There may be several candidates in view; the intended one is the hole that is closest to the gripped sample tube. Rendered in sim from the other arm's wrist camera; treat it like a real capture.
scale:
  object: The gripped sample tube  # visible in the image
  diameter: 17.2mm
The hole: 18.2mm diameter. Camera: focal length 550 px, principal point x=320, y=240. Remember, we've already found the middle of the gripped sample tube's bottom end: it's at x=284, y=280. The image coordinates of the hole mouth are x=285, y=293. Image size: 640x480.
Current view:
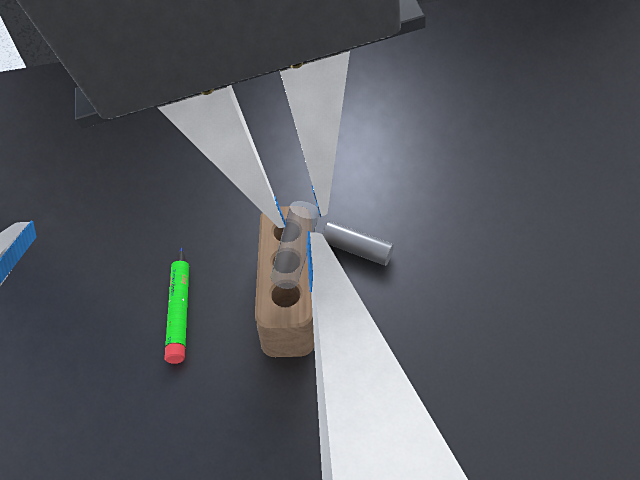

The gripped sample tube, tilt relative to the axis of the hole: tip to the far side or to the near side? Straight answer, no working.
near side

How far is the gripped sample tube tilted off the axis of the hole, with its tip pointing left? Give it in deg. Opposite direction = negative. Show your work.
Tip at x=284, y=280
50 mm back along its center line: x=304, y=212
If it were straight, that would be at x=277, y=227
The difference has a component of 28.7 px right
At about 1.85 px/mm, that's 28.7 / 1.85 = 15.5 mm
Its back end leans asin(15.5 / 50) = 18° that way, so its tip points left
Answer: 18

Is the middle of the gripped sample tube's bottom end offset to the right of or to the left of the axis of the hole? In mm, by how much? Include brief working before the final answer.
Tip at x=284, y=280, hole at x=285, y=293
Gap along the axis ≈ 15.3 mm
Pushed straight in, it lands at x=285, y=293
Its miss has a component of 0.1 px right
Scale that way ≈ 1.6 px/mm
Offset = 0.1 / 1.6 = 0.1 mm
Answer: 0.1 mm right
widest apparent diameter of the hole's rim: 29 px
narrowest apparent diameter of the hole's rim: 24 px
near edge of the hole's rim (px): x=287, y=305
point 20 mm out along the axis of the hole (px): x=283, y=275
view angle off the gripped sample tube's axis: 51 degrees
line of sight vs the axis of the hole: 33 degrees
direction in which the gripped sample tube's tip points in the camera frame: [-0.26, 0.79, 0.55]
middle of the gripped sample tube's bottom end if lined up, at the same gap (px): x=284, y=279
